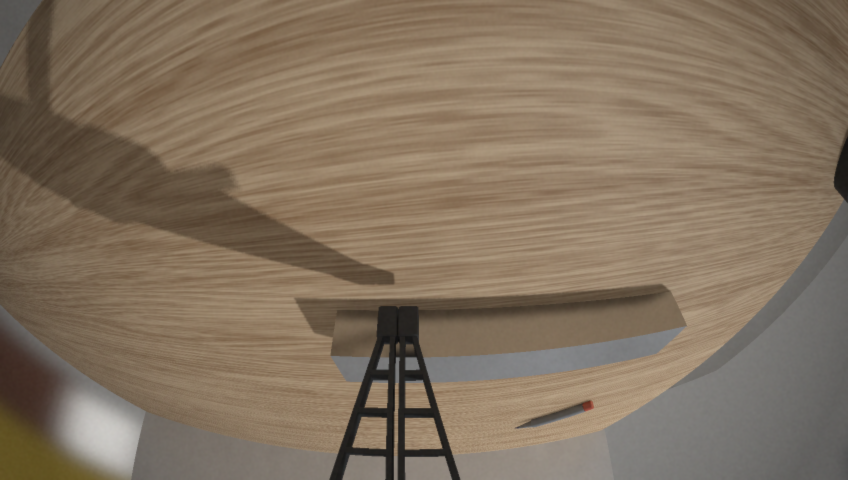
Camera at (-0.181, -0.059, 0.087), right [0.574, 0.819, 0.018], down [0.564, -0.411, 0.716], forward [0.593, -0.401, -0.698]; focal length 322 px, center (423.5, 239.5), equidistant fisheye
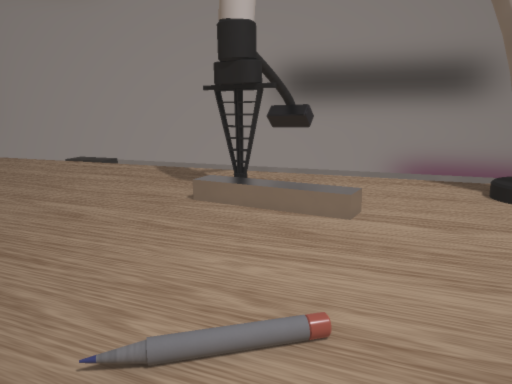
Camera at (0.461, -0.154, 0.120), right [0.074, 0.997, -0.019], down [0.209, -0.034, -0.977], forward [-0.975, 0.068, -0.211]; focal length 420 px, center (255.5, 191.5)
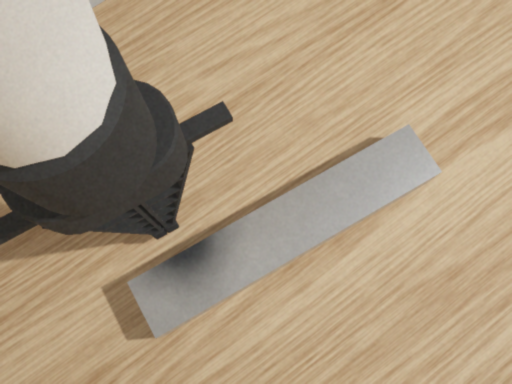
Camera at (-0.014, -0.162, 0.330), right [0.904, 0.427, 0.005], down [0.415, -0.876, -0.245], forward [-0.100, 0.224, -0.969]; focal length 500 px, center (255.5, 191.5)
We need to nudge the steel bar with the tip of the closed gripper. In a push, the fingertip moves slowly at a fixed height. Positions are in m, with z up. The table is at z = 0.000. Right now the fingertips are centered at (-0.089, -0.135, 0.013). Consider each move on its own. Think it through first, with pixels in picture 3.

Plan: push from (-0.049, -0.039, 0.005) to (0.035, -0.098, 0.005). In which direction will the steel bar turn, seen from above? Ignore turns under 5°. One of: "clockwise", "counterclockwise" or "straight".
Center of mass: (287, 229)
Path: (282, 130) to (362, 259)
Looking along the push, its line passes 0.033 m left of the center of mass.
Pushing on the left turns it clockwise.
Answer: clockwise

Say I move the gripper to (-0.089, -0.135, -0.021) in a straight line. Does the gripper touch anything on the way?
Path of the gripper's tip: (165, 228) to (173, 236)
Height above the table: 0.013 m to -0.021 m
After 0.015 m, a finger hits the table at (176, 221).
Answer: Yes

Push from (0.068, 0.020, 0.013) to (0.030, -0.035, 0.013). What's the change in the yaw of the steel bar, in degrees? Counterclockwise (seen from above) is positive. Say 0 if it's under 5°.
Center of mass: (287, 229)
Path: (475, 121) to (394, 168)
The line of the push goes through the center of mass.
That leaves almost no lever to turn it.
Answer: 0

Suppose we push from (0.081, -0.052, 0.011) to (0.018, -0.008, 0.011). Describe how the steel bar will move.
Center of mass: (287, 229)
Path: (457, 225) to (391, 129)
Looking along the push, its line passes 0.097 m right of the center of mass.
Pushing on the right turns it counterclockwise.
Answer: It slides, and turns counterclockwise by about 20° (seen from above).

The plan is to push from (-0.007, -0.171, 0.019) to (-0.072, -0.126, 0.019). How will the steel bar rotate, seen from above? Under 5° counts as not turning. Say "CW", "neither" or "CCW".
Center of mass: (287, 229)
Path: (256, 337) to (194, 224)
Looking along the push, its line passes 0.051 m left of the center of mass.
Pushing on the left turns it clockwise.
Answer: CW

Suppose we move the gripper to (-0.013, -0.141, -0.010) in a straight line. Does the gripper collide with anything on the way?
Path of the gripper's tip: (165, 228) to (266, 289)
Height above the table: 0.013 m to -0.010 m
After 0.021 m, a finger hits the steel bar at (195, 246).
Answer: Yes

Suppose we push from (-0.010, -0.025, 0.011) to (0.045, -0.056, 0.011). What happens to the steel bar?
Center of mass: (287, 229)
Path: (344, 133) to (403, 206)
Looking along the push, its line passes 0.071 m left of the center of mass.
Pushing on the left turns it clockwise.
Answer: It slides, and turns clockwise by about 25° (seen from above).

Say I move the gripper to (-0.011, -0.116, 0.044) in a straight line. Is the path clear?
Path of the gripper's tip: (165, 228) to (291, 245)
Height above the table: 0.013 m to 0.044 m
After 0.028 m, a finger hits the steel bar at (208, 237).
Answer: No
